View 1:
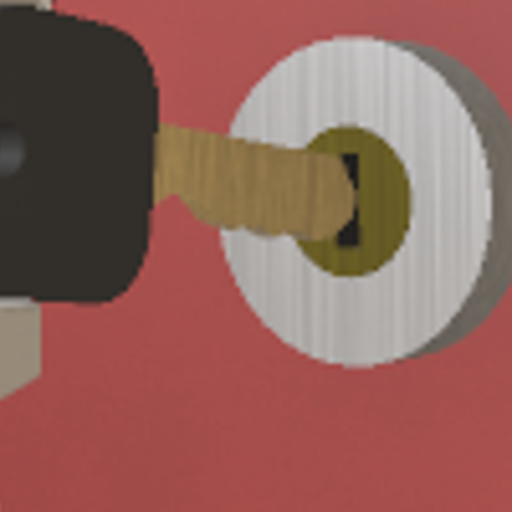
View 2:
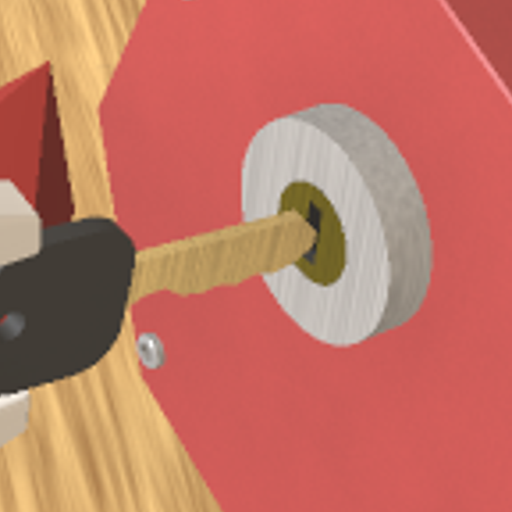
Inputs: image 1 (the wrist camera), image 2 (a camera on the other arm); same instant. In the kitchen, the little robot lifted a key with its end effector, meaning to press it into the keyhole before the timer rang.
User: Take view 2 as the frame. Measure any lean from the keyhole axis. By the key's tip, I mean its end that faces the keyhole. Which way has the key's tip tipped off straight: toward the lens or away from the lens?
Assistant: Away from the lens, by 4.9°.
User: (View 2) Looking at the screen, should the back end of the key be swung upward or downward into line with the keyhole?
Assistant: downward
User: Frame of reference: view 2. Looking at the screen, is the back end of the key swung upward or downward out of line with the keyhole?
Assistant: upward
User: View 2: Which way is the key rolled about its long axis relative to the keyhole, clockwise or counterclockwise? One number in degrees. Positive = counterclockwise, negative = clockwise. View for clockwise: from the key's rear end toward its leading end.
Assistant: -0.8
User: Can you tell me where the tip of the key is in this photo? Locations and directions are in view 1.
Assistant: (345, 203)
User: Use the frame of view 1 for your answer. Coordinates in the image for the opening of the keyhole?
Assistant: (347, 201)
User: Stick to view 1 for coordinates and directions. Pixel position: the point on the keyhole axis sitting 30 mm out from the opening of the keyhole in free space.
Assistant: (134, 212)
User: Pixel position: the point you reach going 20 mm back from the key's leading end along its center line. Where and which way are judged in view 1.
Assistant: (213, 183)
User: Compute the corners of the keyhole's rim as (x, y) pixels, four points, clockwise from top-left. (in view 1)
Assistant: (334, 154), (358, 154), (360, 248), (336, 248)
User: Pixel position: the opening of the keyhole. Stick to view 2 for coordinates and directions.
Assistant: (311, 233)
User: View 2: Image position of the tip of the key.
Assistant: (310, 234)
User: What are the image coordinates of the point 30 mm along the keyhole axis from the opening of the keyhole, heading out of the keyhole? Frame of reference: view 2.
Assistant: (116, 307)
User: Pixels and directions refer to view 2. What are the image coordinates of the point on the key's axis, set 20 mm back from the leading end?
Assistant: (185, 269)
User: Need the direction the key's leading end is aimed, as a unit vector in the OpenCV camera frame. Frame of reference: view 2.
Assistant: [0.81, -0.24, 0.54]
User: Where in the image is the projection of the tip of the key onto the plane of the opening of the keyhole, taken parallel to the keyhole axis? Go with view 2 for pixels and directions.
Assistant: (311, 234)
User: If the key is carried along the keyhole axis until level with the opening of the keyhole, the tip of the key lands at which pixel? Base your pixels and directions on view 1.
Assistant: (347, 203)
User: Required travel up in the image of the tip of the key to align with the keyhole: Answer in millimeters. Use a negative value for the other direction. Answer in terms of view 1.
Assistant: 0
